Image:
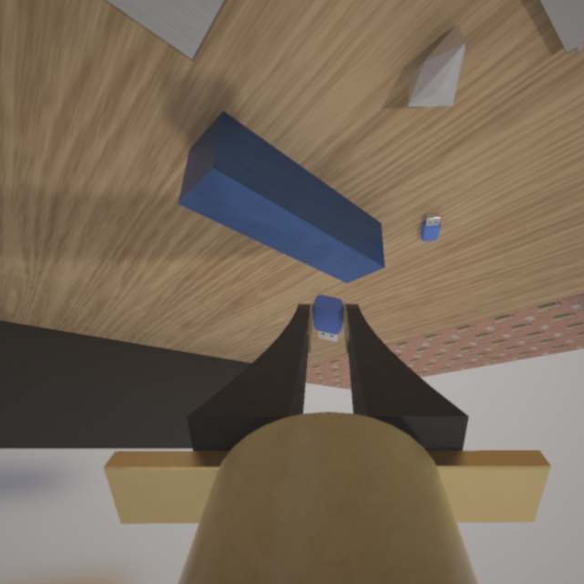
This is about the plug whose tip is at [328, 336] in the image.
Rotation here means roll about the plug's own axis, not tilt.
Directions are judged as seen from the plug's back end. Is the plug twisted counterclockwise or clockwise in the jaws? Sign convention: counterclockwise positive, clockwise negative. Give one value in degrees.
-15

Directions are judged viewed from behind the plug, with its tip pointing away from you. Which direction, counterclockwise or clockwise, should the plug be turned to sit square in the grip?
counterclockwise

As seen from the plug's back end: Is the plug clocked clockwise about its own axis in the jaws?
yes

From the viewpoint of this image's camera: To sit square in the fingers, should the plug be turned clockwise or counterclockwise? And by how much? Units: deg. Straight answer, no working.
15° counterclockwise

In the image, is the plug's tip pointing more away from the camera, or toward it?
away
